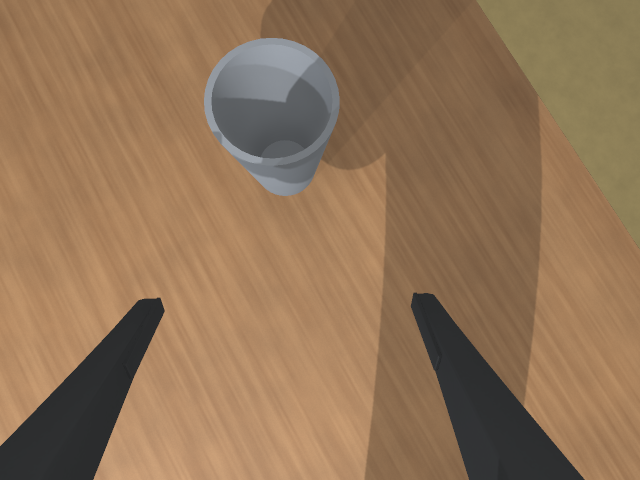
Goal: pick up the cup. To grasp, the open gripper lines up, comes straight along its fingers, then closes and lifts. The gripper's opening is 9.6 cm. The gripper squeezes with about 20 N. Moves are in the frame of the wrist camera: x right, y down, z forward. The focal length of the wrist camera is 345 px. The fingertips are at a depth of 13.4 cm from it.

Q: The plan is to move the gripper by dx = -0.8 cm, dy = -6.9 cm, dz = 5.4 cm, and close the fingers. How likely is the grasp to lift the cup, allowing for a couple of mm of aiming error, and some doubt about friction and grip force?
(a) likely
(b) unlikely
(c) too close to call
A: c

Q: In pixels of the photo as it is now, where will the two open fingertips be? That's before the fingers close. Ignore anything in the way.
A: (193, 156) and (370, 155)

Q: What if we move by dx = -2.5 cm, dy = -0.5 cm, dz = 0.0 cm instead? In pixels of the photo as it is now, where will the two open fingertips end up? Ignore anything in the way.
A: (97, 291) and (347, 287)

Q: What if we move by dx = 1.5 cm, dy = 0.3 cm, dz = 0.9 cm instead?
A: (209, 306) and (442, 302)

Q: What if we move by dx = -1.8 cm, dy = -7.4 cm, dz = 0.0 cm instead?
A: (116, 110) and (366, 110)

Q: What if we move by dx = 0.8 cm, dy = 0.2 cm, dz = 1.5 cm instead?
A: (197, 302) and (420, 298)

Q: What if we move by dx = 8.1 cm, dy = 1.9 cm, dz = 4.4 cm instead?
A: (360, 325) and (544, 321)

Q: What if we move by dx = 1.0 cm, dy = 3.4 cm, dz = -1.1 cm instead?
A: (176, 405) and (447, 397)

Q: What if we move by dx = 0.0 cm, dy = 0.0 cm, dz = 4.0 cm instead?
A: (199, 288) and (390, 285)
